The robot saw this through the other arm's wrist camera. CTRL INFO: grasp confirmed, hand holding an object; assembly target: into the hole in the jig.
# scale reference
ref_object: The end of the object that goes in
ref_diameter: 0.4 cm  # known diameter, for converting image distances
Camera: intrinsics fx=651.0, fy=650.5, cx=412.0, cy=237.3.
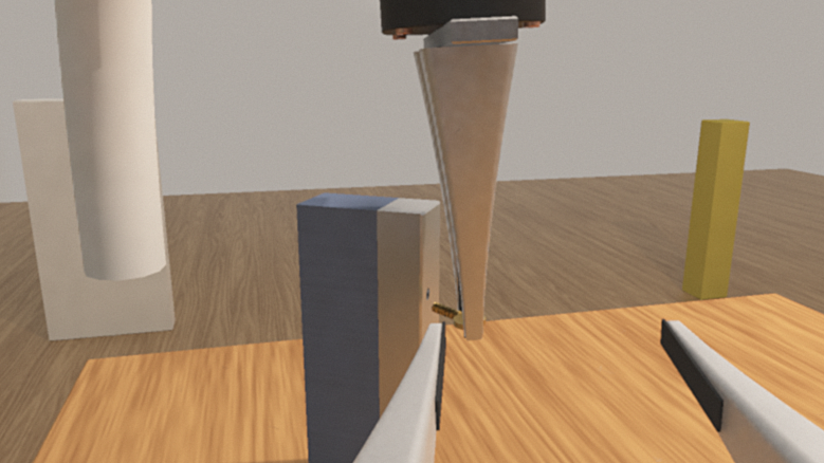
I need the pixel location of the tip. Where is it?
[434, 307]
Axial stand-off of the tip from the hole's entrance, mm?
4.5 mm
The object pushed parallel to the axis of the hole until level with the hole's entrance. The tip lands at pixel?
[423, 305]
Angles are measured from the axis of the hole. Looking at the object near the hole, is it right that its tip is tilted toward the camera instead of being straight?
No
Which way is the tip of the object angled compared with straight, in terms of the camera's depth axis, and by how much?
Away from the camera, 21°
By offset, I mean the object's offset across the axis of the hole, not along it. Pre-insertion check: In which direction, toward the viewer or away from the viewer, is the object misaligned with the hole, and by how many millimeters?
Toward the viewer, 4.4 mm
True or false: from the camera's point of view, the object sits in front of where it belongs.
True
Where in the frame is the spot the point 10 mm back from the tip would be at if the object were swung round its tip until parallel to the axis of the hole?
[460, 310]
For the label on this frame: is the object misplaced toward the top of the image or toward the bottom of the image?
Bottom
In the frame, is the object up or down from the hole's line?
It's down from the line in the frame.
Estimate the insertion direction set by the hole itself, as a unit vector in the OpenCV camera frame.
[-0.95, -0.08, 0.30]
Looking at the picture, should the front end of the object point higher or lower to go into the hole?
lower
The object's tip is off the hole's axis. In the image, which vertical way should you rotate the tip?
Down
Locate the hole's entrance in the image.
[427, 294]
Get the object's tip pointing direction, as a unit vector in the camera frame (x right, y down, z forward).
[-0.74, -0.23, 0.63]
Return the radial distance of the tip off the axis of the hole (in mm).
6.4 mm
